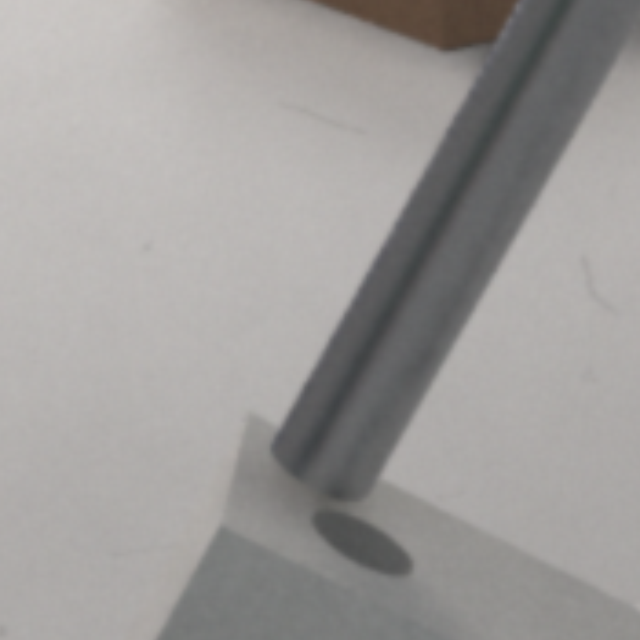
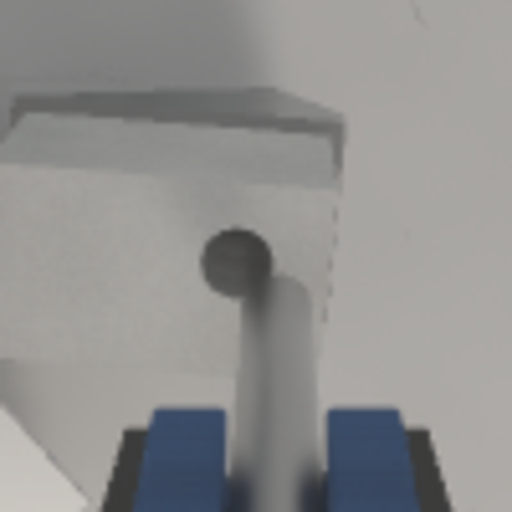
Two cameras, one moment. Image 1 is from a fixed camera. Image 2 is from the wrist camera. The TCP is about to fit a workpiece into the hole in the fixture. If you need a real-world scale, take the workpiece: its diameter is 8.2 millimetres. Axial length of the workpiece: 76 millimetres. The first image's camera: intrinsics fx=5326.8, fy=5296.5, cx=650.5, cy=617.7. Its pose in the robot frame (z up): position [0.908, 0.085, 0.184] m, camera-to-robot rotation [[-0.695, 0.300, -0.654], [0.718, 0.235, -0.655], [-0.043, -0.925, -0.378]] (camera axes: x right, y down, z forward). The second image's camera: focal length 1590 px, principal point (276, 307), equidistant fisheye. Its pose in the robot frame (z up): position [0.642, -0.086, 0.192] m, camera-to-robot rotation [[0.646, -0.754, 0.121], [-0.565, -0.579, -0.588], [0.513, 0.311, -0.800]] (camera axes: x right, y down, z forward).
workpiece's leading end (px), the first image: (319, 469)
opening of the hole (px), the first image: (363, 543)
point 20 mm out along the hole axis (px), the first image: (490, 319)
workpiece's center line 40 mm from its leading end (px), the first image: (576, 16)
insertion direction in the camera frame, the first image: [-0.48, 0.81, 0.34]
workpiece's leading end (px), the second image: (276, 307)
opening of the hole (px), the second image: (236, 263)
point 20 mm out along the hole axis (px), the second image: (232, 319)
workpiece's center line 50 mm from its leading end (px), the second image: (276, 484)
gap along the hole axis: 2.0 mm
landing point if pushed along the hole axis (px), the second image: (276, 302)
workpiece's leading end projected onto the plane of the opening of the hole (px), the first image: (307, 492)
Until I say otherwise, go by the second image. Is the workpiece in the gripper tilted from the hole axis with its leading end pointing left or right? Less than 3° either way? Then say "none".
none
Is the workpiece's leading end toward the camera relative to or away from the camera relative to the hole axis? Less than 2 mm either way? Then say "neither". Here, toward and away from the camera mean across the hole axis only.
away
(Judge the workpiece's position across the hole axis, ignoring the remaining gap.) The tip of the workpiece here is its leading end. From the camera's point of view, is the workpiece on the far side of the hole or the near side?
The far side
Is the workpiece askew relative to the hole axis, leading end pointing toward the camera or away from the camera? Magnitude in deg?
away, 1°
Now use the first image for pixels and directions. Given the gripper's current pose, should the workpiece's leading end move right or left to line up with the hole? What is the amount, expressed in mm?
right, 5.4 mm
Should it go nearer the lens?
Yes
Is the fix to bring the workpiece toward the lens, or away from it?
Toward the lens, 3.7 mm.
